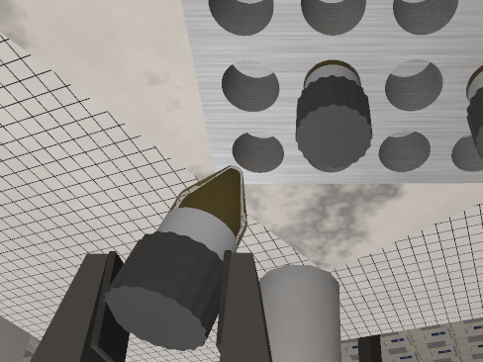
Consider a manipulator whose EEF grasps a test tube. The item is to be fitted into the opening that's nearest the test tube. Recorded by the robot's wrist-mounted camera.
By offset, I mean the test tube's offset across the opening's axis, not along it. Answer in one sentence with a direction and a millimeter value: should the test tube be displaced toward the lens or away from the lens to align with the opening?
It should be displaced 4 mm away from the lens.
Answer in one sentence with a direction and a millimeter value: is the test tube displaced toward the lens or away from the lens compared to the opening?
It is displaced 4 mm toward the lens.
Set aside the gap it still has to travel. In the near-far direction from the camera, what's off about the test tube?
It's too near the camera.
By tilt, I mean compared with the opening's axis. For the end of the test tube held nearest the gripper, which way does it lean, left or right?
left
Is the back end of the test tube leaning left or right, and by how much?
Left, 14°
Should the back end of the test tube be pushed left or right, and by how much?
Right, 14°
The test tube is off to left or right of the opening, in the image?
Left
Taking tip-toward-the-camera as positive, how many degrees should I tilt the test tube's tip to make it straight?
-4 degrees
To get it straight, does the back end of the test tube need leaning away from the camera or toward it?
Toward the camera
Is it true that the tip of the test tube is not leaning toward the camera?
No
